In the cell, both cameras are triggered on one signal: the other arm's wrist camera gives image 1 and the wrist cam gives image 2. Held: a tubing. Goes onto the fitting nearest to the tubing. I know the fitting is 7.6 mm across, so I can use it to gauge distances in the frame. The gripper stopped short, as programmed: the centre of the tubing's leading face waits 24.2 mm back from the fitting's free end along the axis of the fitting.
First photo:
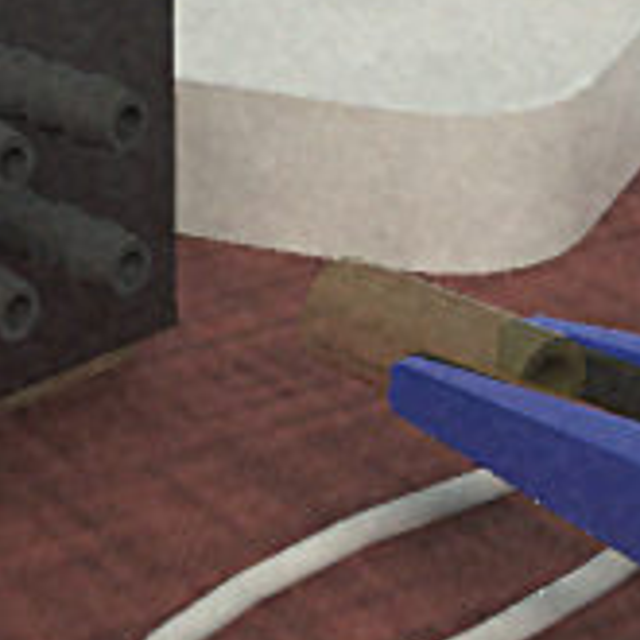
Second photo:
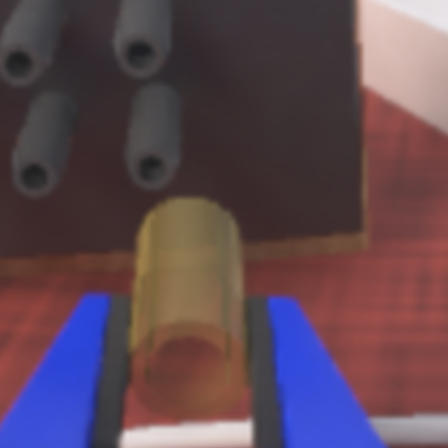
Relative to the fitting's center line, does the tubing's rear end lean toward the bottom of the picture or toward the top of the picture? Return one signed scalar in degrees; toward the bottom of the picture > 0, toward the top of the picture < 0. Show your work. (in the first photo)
Leading end at x=337, y=309
20 mm back along its center line: x=493, y=371
If it were straight, that would be at x=493, y=369
The difference has a component of 2.2 px toward the bottom of the picture
At about 10.51 px/mm, that's 2.2 / 10.51 = 0.2 mm
Its rear end leans asin(0.2 / 20) = 1° that way, so its leading end points toward the top of the picture
So: 1
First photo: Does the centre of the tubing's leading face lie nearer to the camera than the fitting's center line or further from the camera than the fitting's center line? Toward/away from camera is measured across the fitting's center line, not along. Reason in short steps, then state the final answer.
The first photo: leading end at x=337, y=309, fitting at x=130, y=267
The second photo: leading end at x=189, y=241, fitting at x=151, y=169
Let g be the gap along the axis, d the offset away from the first photo's camera, and s the offset downward in the first photo
s ≈ -3.6 mm
In the first photo it looks 20.7 mm out along the axis: 0.75 g + 0.66 d + 0.01 s = 20.7
In the second photo it looks 4.9 mm across the axis (right is positive): 0.93 d - 0.37 s = 4.9
Solving: g = 24.3 mm, d = 3.8 mm
So: Further
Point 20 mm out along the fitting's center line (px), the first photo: x=271, y=322
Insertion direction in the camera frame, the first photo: [-0.72, -0.32, 0.62]
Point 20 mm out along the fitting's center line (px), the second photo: x=146, y=236
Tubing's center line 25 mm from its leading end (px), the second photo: x=188, y=362
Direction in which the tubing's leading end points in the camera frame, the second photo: [0.03, -0.24, 0.97]
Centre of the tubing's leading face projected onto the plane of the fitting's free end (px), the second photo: x=190, y=158
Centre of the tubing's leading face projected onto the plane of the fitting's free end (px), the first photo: x=166, y=243
